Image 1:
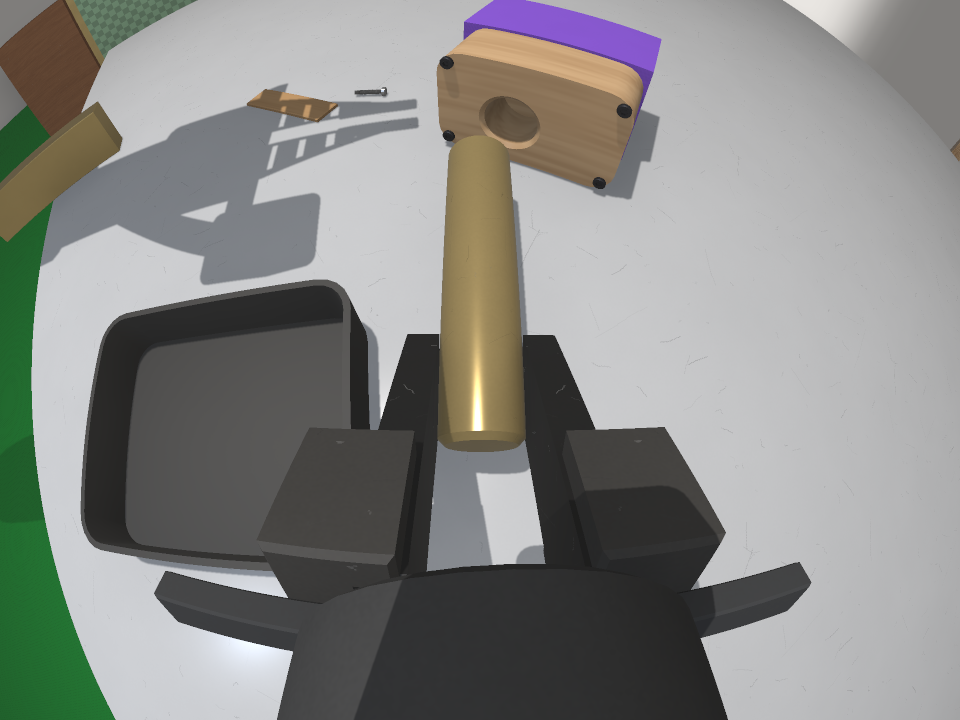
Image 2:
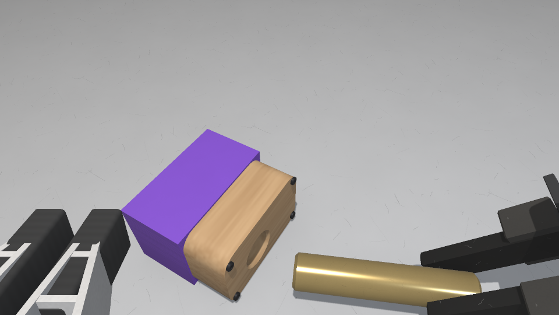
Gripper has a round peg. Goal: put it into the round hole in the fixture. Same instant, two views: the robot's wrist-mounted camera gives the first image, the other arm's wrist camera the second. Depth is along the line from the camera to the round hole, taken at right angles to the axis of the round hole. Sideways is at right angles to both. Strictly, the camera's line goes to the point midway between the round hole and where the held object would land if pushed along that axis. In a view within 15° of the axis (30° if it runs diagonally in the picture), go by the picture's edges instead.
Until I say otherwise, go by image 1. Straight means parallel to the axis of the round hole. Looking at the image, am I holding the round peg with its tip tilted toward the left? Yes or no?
Yes

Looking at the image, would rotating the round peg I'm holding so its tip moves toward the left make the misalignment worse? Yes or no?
Yes

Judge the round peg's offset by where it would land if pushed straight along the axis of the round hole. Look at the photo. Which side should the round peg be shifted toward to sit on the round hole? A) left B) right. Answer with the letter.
B

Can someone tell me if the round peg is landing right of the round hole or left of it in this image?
It's landing left of it.

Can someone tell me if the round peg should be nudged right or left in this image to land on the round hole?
It should be nudged right.
